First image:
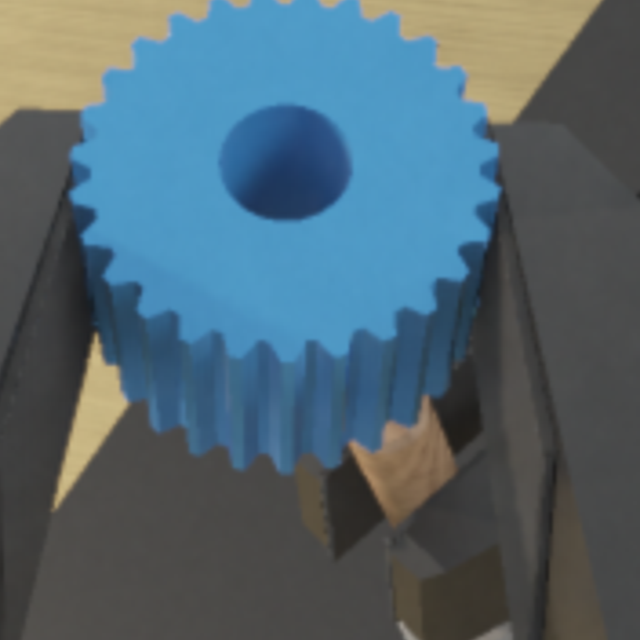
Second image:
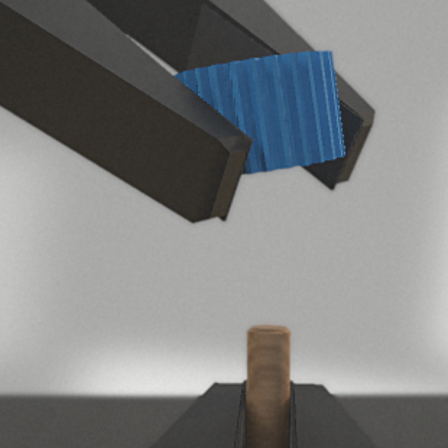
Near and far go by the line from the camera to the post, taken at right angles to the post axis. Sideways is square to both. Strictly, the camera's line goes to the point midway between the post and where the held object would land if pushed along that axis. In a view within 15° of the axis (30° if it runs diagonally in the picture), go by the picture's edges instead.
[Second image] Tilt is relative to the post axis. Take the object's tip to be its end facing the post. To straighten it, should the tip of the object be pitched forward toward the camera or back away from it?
The tip should be pitched forward toward the camera.

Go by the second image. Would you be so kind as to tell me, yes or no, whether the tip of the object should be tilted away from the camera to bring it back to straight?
No

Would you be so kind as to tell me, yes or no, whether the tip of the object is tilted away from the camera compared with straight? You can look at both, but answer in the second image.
Yes

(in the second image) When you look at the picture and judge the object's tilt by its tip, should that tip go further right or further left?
The tip should go further left.

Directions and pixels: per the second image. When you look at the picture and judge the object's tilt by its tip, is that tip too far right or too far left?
The tip is too far right.

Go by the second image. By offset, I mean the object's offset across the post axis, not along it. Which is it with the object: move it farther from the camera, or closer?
Move it closer to the camera, 2.7 mm.
